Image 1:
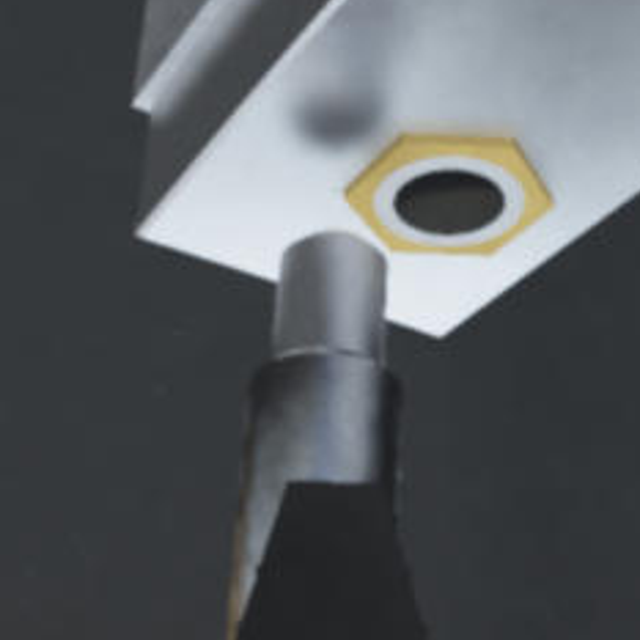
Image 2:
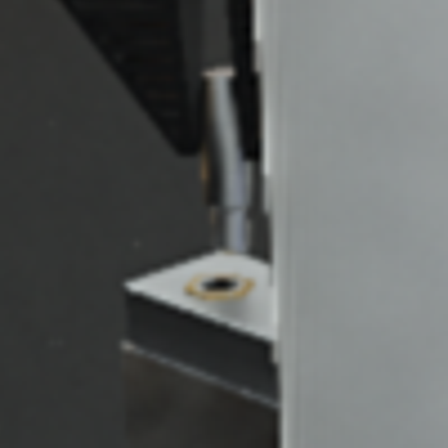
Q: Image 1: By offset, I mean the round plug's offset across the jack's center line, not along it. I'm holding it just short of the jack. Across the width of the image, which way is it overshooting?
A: To the left.
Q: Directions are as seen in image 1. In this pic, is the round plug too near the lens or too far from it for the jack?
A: Too near
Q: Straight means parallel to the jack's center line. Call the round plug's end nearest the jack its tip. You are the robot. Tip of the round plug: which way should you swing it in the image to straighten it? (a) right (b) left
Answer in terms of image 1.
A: b
